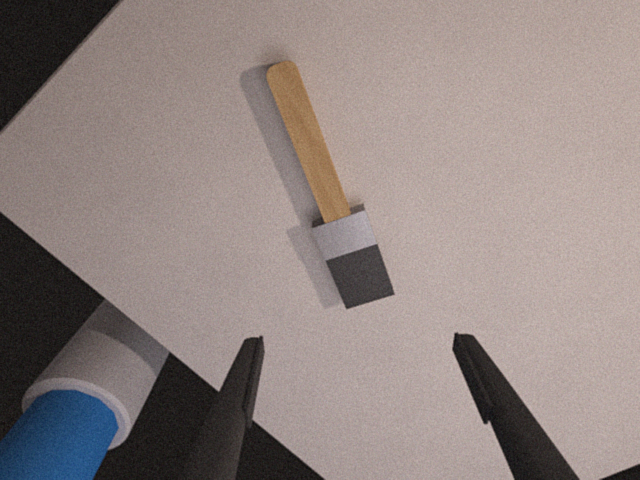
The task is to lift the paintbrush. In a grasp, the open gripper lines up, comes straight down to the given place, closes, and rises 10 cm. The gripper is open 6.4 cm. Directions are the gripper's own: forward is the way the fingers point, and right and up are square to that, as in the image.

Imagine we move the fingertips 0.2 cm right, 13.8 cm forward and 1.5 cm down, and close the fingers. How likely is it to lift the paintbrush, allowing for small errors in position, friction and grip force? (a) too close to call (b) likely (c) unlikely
a

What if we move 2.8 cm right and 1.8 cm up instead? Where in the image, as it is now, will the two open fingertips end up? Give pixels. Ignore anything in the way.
(347, 298) and (549, 294)

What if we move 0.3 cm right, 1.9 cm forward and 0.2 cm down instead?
(277, 314) and (444, 311)
